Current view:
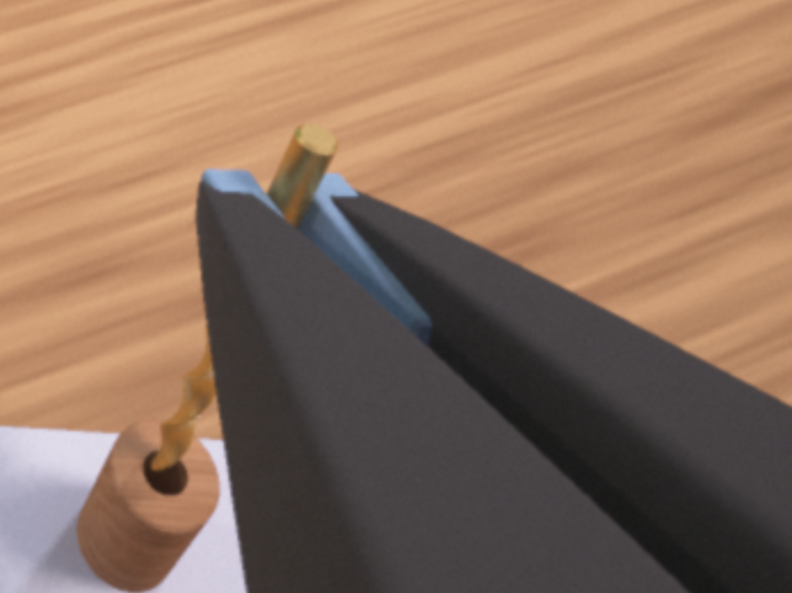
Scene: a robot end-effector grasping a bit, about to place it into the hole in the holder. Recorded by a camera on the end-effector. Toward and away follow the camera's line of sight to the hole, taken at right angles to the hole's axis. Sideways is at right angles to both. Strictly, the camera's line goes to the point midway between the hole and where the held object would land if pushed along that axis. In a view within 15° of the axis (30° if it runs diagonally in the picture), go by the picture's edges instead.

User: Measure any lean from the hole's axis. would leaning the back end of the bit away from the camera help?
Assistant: no

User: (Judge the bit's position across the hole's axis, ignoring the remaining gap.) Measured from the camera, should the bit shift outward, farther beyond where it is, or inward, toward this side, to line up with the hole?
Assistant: Inward

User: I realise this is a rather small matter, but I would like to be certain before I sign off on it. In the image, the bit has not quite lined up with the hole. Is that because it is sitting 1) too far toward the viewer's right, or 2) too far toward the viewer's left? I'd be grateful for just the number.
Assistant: 2
